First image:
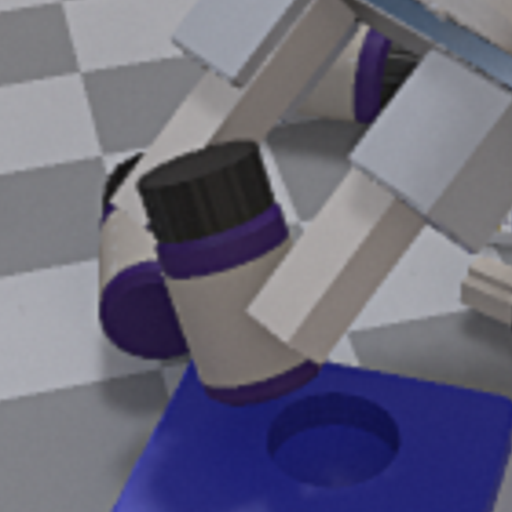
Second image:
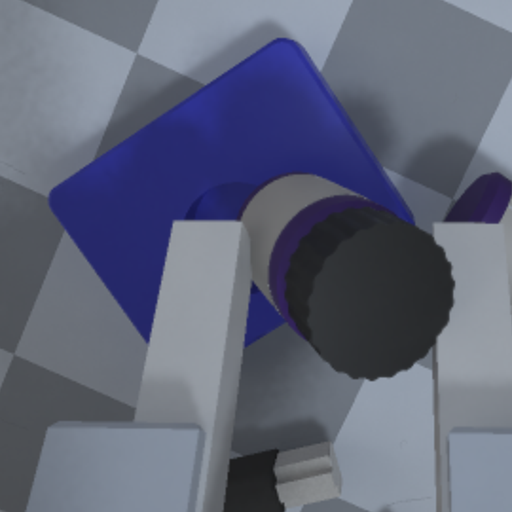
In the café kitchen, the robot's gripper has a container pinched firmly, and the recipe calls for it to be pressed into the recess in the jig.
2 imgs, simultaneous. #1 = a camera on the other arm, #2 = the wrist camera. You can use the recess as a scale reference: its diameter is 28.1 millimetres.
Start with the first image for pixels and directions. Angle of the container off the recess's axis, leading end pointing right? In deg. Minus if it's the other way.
15

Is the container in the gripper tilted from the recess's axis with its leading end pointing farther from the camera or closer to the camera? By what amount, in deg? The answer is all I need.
22° closer

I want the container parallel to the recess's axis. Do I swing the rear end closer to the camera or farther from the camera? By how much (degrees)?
22° closer

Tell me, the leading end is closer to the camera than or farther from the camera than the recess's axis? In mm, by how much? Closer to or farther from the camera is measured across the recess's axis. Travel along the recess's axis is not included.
8.5 mm farther

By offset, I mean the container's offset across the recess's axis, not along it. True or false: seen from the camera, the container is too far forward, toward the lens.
False
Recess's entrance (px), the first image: (333, 438)
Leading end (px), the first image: (269, 380)
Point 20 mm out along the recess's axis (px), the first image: (331, 369)
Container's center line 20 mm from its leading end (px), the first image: (240, 293)
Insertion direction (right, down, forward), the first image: [-0.06, 0.71, 0.70]
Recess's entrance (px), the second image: (238, 239)
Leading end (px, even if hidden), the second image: (291, 229)
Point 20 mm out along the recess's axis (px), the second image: (216, 263)
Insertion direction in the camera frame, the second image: [0.02, -0.12, 0.99]
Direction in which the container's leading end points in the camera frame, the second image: [-0.42, -0.12, 0.90]
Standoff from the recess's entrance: 9.8 mm
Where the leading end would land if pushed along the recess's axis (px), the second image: (298, 219)
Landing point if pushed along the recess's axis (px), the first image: (271, 413)
